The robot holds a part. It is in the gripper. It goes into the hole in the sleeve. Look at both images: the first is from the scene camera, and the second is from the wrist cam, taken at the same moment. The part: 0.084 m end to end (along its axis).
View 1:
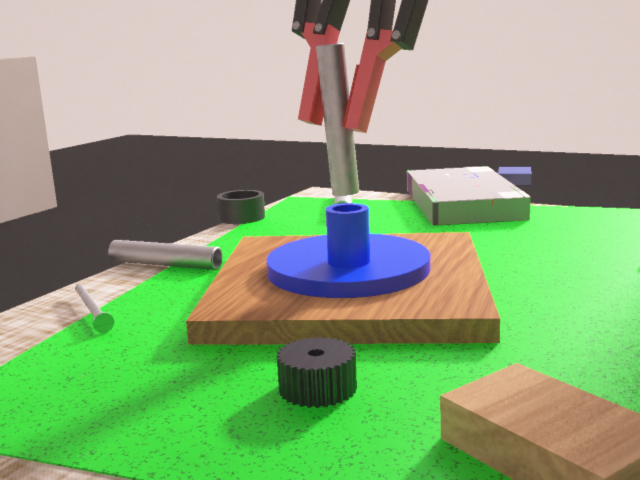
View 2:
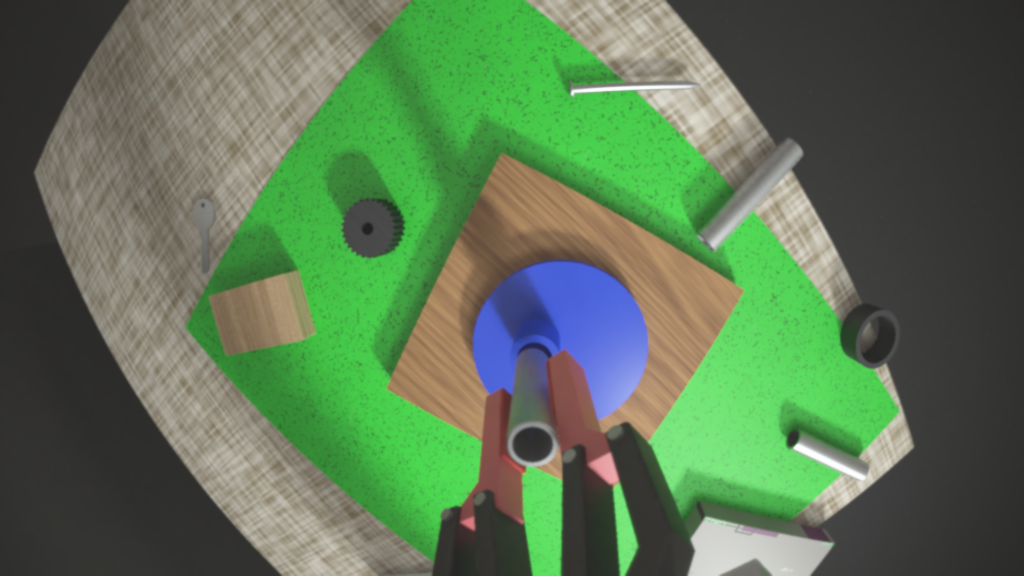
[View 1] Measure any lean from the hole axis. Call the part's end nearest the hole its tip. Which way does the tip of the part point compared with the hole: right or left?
Right
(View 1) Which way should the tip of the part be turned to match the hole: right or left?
Left
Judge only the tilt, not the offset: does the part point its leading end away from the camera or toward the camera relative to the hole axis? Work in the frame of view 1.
Toward
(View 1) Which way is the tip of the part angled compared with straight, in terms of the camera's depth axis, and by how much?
Toward the camera, 2°
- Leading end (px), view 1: x=345, y=193
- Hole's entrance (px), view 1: x=347, y=208
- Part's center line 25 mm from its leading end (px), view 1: x=341, y=150
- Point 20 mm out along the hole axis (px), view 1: x=345, y=174
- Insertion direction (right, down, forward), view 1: [0.05, 0.96, 0.27]
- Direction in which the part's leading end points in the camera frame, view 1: [0.11, 0.97, 0.23]
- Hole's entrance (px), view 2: x=534, y=359
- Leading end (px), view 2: x=532, y=364
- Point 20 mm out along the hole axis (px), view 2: x=532, y=373
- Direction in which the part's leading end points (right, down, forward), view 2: [0.04, -0.13, 0.99]
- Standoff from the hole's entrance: 9.0 mm
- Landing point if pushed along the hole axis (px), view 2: x=533, y=358
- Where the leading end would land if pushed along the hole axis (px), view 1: x=346, y=208
